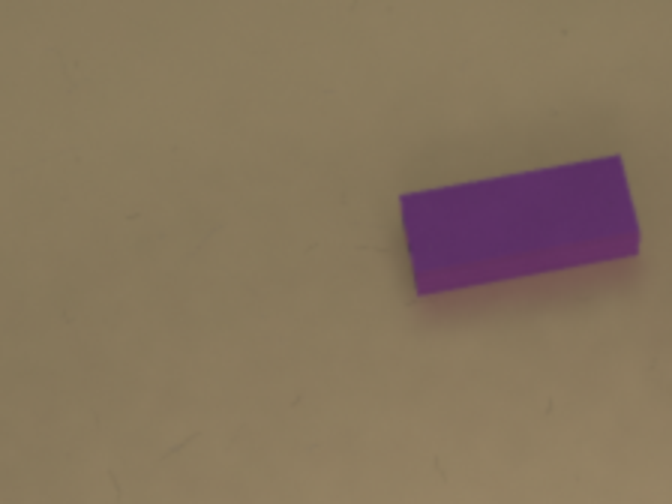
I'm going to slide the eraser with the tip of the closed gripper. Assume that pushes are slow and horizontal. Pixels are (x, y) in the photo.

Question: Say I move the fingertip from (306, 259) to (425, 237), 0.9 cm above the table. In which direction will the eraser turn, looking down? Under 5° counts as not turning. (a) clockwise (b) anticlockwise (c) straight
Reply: c

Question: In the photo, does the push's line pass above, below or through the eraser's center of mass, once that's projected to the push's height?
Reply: Through it
